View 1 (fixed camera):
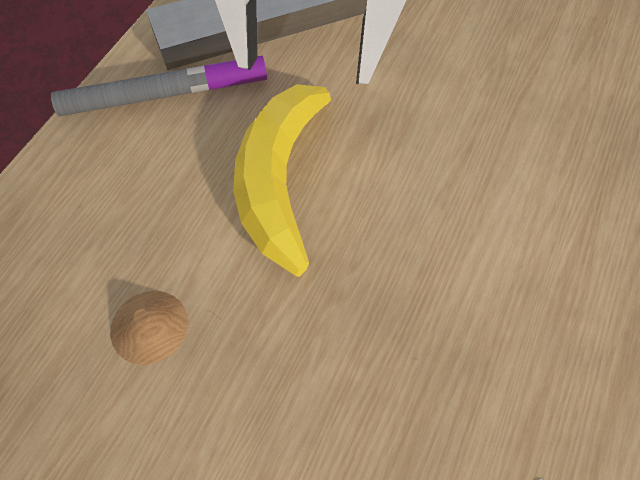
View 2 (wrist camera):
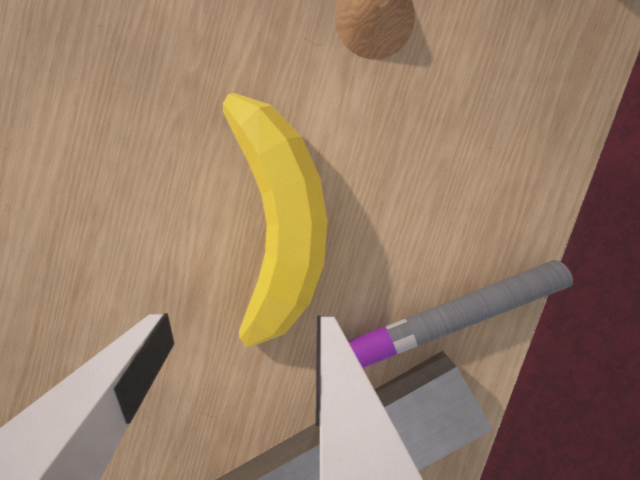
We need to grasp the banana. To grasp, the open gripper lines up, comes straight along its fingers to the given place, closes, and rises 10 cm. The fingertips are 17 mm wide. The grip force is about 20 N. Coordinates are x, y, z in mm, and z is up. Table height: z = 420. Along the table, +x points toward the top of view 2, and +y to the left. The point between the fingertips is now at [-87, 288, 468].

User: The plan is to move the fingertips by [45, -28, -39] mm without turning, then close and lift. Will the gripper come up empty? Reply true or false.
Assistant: false

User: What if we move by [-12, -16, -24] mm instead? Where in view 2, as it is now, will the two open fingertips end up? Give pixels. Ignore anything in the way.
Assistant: [225, 334] and [348, 336]

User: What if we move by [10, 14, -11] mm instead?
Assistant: [150, 298] and [286, 300]

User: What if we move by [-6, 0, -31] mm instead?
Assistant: [198, 318] and [316, 320]

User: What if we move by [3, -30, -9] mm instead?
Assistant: [246, 314] and [382, 316]

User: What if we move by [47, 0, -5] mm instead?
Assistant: [171, 217] and [316, 220]

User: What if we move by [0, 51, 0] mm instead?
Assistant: [52, 328] and [198, 331]
